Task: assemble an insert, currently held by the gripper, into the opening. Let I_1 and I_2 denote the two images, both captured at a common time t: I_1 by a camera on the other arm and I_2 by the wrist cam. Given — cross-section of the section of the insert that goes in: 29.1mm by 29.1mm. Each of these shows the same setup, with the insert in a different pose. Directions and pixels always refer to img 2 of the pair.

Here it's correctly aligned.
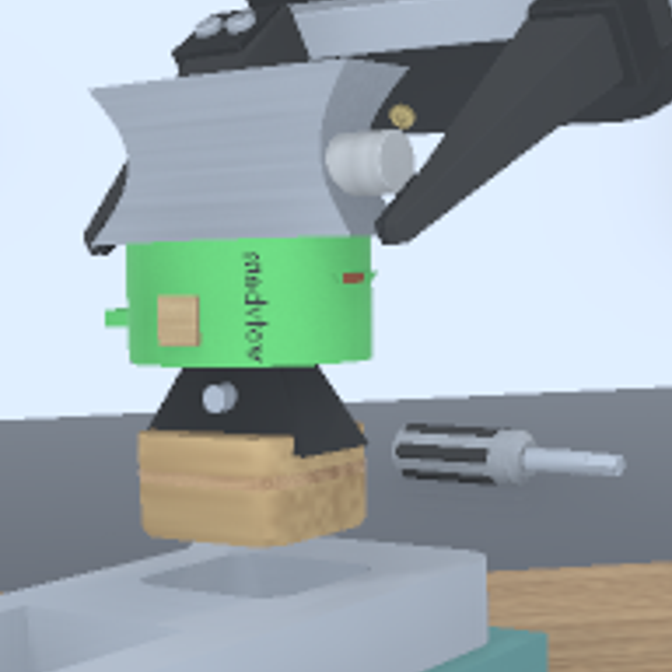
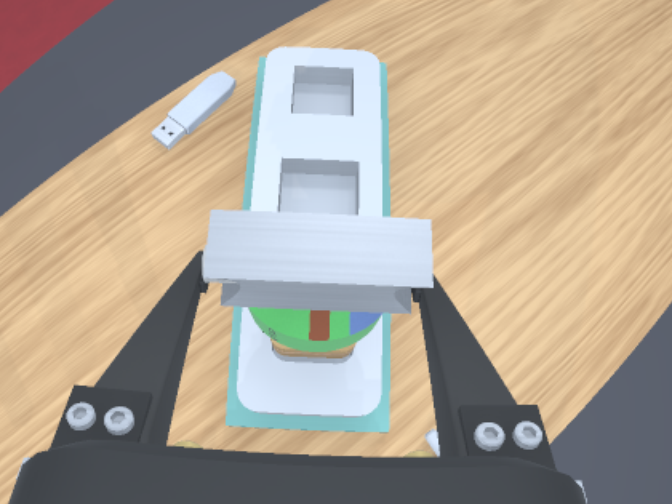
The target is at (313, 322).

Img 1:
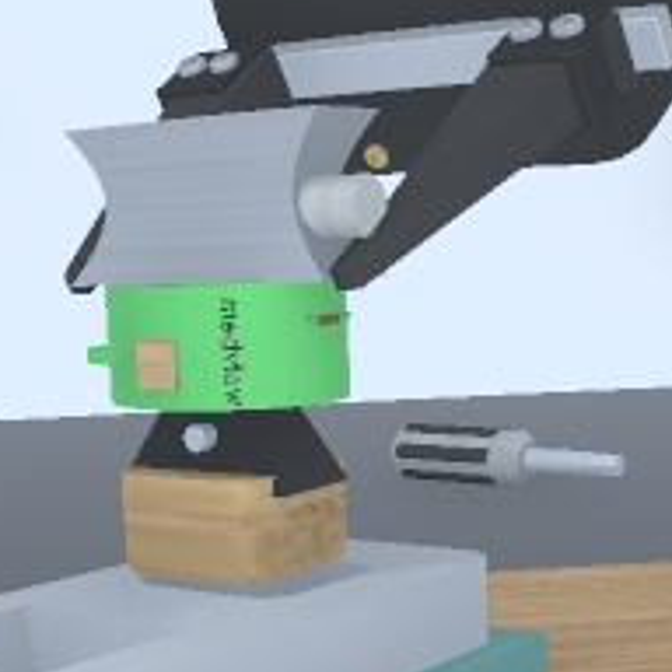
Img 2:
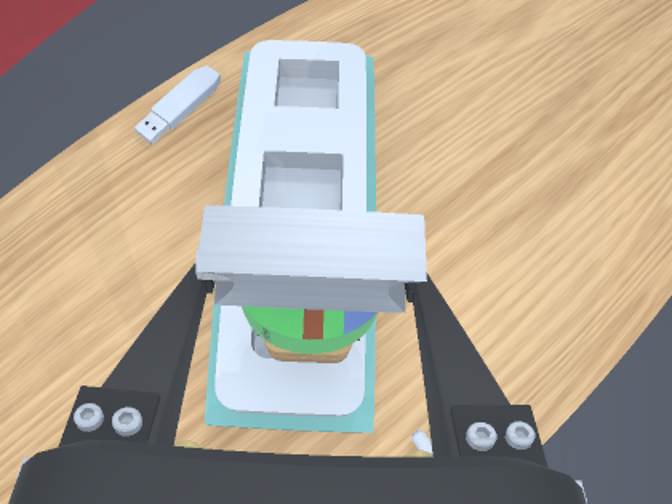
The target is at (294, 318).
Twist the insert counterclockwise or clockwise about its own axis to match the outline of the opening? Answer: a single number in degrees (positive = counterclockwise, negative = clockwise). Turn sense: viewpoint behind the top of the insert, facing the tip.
0

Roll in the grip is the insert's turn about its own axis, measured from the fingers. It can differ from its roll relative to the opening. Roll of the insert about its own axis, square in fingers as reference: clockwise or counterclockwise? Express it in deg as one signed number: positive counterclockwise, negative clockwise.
0

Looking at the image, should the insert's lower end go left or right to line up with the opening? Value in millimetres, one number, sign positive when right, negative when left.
-5.2

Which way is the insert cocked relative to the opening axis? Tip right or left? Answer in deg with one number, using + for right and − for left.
0

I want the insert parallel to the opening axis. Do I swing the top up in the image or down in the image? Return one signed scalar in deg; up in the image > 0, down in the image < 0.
-2

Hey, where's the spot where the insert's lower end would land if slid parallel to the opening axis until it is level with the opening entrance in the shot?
(309, 323)

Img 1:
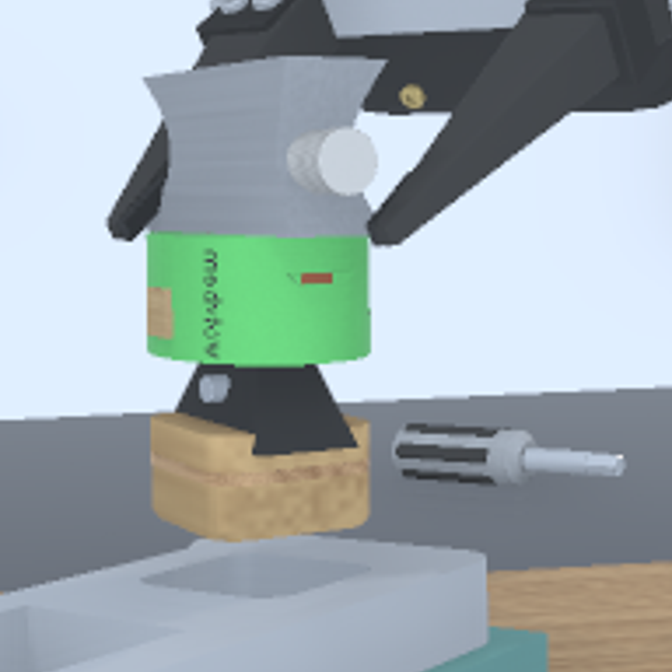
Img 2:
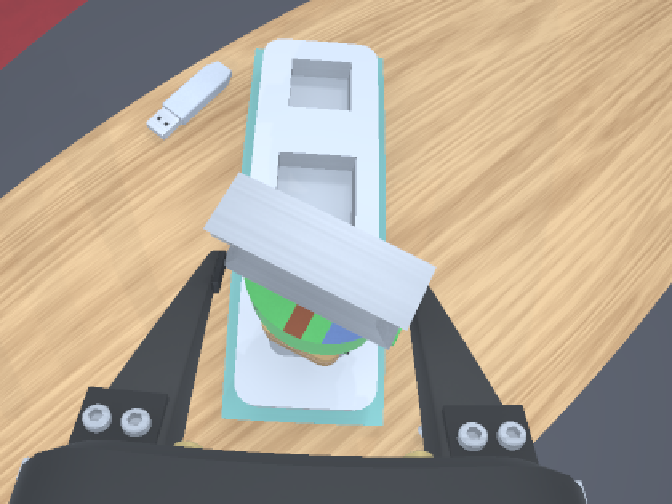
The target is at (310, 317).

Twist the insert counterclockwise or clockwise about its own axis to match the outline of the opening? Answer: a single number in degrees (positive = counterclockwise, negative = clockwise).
25

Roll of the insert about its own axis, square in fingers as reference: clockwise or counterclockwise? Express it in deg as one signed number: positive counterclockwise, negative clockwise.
-25

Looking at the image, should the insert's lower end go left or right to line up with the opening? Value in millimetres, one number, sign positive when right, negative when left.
-0.5

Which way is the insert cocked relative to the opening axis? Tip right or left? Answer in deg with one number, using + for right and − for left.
3

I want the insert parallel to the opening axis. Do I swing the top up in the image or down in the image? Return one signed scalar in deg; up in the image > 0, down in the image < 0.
-2

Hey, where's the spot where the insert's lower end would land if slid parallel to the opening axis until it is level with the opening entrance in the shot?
(312, 322)

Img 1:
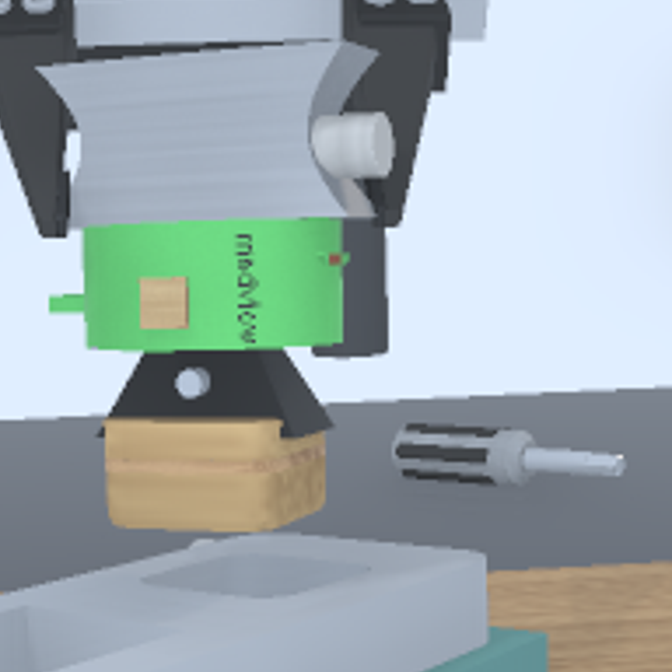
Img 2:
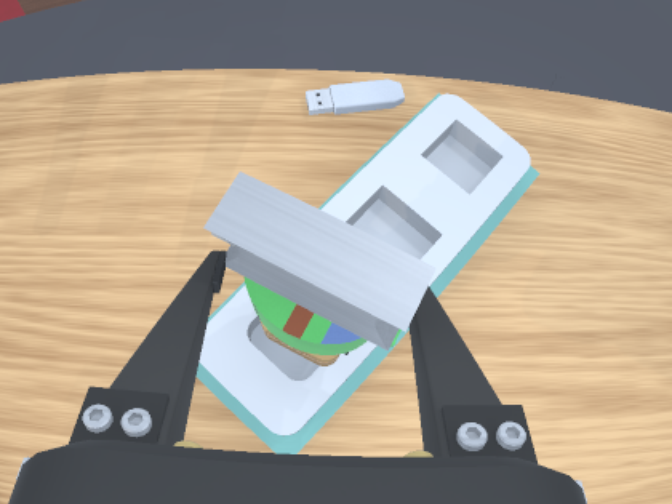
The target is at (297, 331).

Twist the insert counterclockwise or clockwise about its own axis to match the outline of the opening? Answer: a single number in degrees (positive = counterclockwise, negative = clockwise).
-15

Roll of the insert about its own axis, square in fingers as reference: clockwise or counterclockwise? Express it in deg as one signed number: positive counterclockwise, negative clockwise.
-26

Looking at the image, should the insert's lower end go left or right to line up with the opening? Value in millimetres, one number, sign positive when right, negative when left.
-5.9

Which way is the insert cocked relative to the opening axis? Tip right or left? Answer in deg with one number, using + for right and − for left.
0

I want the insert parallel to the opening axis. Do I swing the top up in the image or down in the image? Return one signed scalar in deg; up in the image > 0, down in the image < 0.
0

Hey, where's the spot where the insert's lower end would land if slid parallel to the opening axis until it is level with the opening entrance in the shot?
(312, 324)

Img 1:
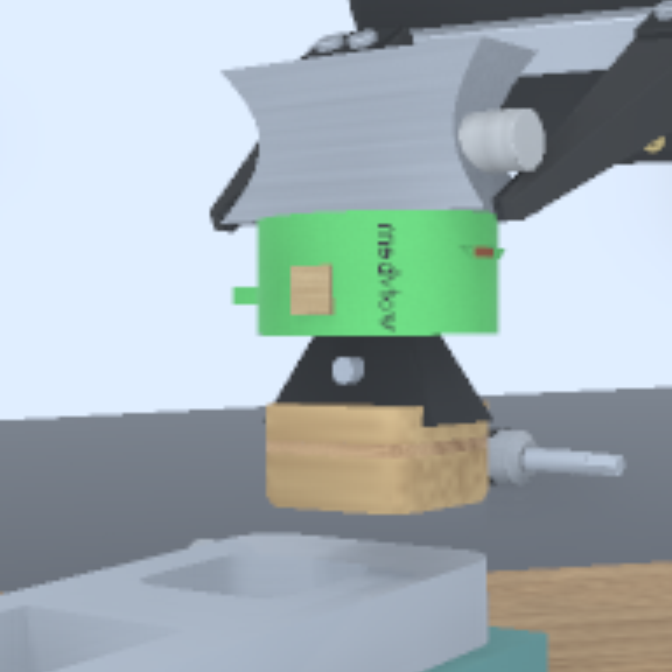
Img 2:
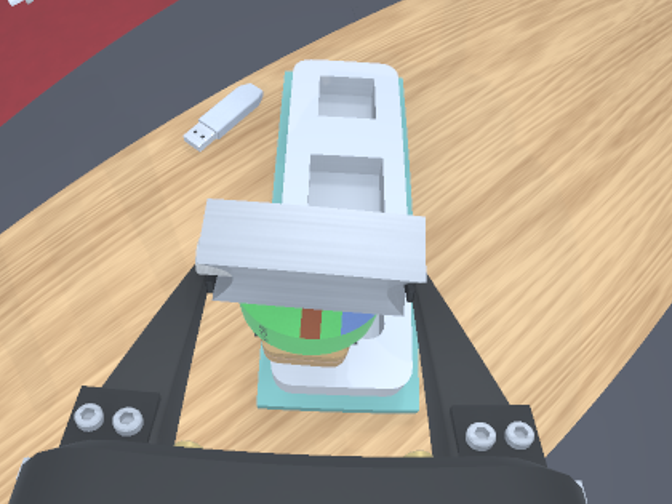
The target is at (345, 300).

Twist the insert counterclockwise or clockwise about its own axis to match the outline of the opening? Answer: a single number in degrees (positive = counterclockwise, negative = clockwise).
2

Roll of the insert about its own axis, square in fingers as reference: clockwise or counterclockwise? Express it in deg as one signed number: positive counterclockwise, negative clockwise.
-2

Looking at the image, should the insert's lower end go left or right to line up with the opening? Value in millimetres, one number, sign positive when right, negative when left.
12.8

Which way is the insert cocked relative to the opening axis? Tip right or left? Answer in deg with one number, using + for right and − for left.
-1

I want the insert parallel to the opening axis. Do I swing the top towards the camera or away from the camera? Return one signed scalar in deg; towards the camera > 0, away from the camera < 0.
-3

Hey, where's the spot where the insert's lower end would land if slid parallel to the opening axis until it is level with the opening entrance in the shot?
(306, 335)

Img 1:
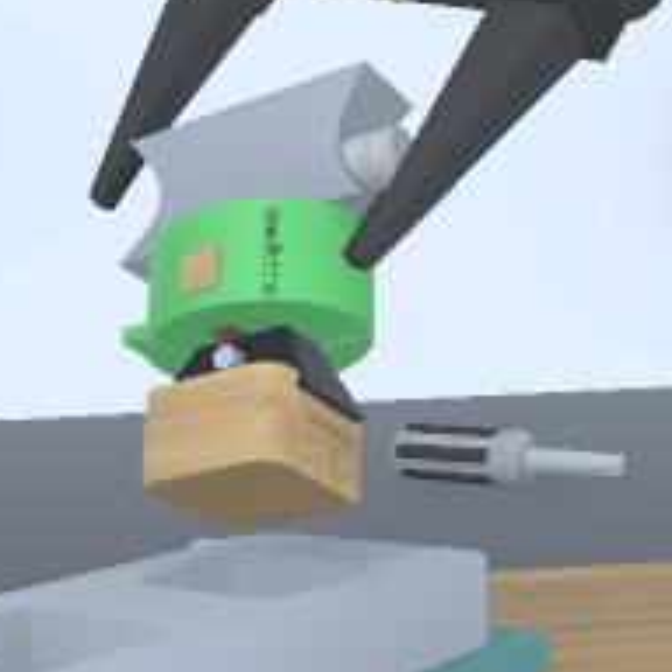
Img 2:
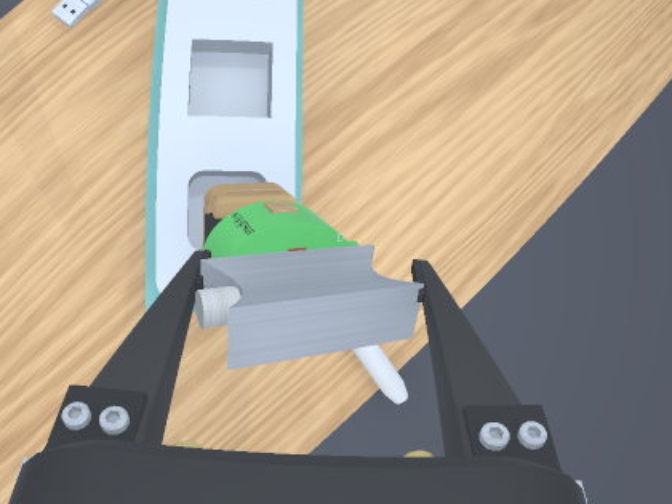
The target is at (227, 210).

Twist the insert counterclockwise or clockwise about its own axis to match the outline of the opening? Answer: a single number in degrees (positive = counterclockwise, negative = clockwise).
-2

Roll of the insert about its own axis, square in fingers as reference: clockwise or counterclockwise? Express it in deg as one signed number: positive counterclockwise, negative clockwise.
-4

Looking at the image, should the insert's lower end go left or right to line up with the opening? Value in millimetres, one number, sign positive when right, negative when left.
-4.5

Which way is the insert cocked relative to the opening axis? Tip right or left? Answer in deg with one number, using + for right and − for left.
-13

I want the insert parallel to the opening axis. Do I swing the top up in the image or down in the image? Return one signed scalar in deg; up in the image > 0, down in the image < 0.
24

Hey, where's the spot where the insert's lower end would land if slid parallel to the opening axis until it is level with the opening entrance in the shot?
(239, 223)
